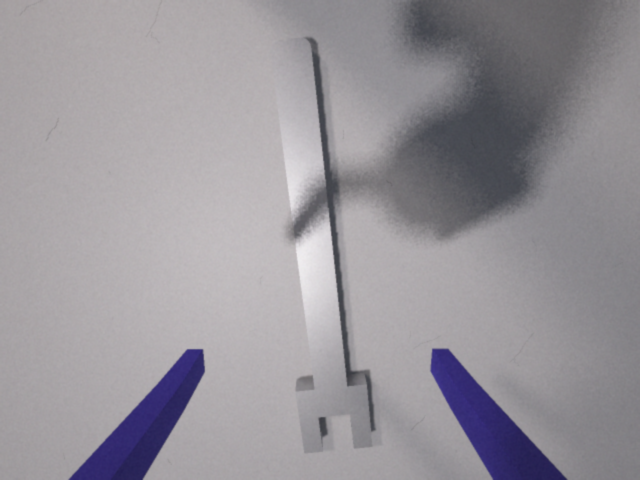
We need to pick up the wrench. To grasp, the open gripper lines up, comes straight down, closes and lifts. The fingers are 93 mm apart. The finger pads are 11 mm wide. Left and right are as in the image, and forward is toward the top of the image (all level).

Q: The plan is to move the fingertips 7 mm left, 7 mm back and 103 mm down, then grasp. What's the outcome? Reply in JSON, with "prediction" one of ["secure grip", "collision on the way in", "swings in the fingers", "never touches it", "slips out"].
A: {"prediction": "secure grip"}

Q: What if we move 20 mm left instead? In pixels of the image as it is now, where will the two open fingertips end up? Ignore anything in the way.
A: (156, 360) and (383, 360)

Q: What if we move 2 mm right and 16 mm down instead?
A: (220, 340) and (425, 340)

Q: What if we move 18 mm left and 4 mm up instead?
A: (156, 367) and (390, 366)

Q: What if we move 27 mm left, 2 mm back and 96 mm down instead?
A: (210, 282) and (346, 282)
